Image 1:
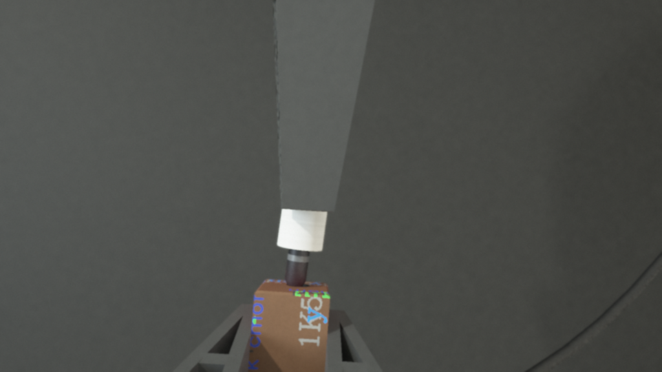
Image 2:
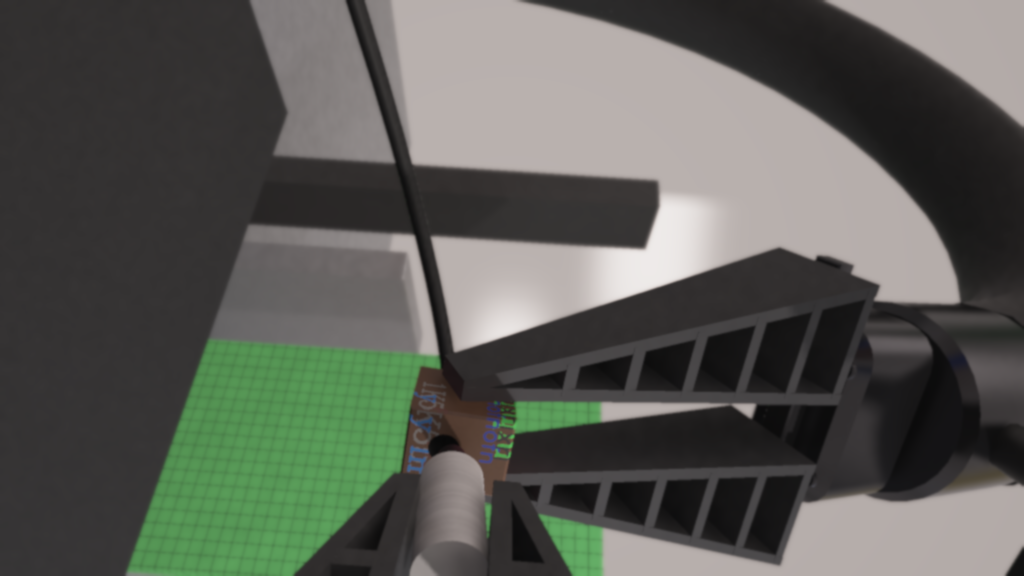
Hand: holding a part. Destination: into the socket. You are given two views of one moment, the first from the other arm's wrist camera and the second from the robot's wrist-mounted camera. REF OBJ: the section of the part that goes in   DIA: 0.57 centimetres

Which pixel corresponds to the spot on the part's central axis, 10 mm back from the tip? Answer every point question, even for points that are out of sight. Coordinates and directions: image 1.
[299, 247]

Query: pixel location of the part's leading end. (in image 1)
[294, 284]

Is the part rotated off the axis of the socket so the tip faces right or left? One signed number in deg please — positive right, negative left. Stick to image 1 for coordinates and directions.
-3

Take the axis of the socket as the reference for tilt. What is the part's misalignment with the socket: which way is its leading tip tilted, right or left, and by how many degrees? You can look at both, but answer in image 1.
Left, 3 degrees

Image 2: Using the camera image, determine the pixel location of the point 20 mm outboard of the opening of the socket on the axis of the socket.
[435, 508]

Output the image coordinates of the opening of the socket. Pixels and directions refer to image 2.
[443, 448]

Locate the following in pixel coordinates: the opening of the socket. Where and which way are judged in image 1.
[298, 285]

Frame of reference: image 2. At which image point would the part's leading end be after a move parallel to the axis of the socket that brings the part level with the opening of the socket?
[451, 453]

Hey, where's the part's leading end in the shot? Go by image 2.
[451, 454]

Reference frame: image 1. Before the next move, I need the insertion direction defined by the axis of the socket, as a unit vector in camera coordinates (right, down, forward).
[-0.07, 0.99, -0.09]

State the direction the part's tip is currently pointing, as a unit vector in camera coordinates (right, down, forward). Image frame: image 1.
[-0.13, 0.99, -0.04]

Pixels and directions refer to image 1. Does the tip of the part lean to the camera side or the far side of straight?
It leans to the far side, by 3°.

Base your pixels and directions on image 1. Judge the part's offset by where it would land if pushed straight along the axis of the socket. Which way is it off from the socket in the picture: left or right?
Left

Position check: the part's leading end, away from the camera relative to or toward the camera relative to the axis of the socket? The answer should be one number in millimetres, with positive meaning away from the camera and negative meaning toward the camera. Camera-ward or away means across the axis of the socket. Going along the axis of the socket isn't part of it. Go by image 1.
-1.8

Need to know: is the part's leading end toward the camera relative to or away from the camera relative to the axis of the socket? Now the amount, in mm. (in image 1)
1.8 mm toward

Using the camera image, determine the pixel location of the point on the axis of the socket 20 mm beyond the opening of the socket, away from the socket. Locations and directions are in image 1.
[303, 212]

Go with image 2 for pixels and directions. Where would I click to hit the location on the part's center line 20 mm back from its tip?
[451, 509]

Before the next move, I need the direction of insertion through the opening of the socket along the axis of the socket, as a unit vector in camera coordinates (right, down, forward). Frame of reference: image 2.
[-0.02, -0.29, 0.96]

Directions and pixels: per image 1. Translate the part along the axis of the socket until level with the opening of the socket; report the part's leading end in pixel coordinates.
[294, 285]
